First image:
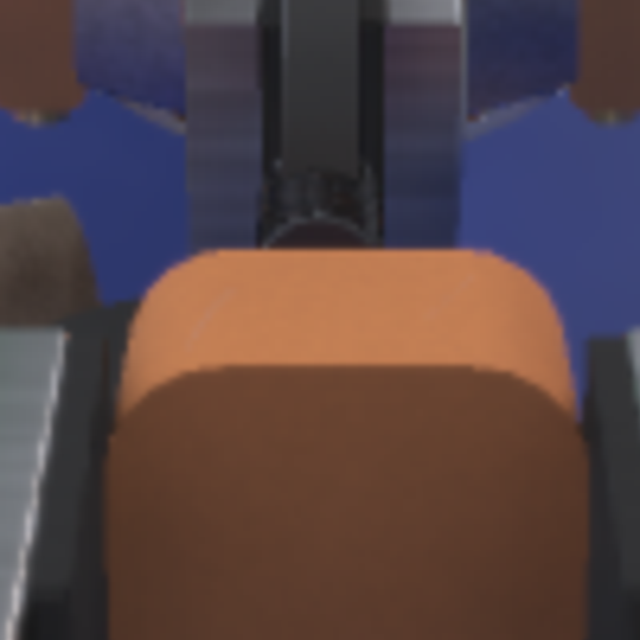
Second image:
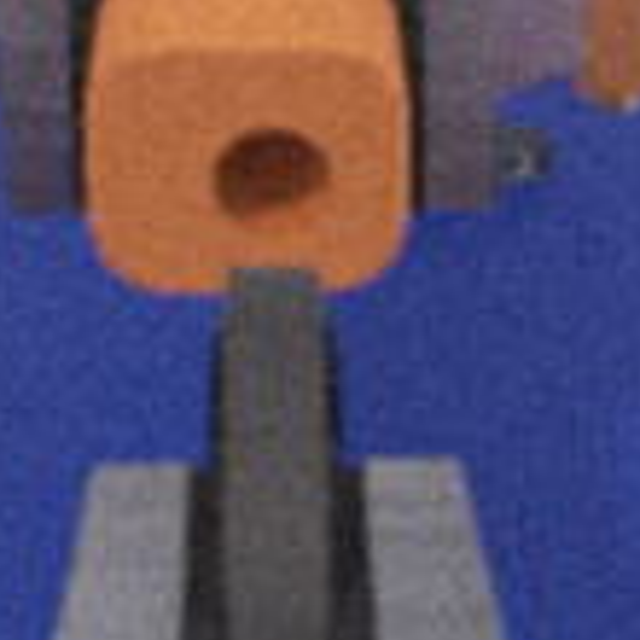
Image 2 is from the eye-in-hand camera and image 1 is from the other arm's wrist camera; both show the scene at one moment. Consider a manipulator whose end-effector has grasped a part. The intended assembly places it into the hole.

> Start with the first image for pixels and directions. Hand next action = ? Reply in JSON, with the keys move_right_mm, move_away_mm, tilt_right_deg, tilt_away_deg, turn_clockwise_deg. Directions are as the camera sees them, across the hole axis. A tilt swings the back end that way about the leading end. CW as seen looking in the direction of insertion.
{"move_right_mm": 0.0, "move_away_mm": 0.0, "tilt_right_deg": 0, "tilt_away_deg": 0, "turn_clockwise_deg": 0}
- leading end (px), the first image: [318, 278]
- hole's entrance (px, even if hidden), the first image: [313, 435]
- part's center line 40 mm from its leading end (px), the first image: [323, 89]
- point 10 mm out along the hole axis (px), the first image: [315, 362]
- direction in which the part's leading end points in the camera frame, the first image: [0.00, 0.34, -0.94]
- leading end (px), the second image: [274, 347]
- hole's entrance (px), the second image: [272, 183]
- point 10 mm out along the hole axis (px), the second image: [273, 249]
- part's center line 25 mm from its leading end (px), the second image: [277, 579]
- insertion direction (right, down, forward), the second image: [-0.02, -0.53, 0.85]
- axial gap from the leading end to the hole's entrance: 23 mm
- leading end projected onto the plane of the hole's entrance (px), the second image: [272, 183]
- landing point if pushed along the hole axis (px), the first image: [314, 435]
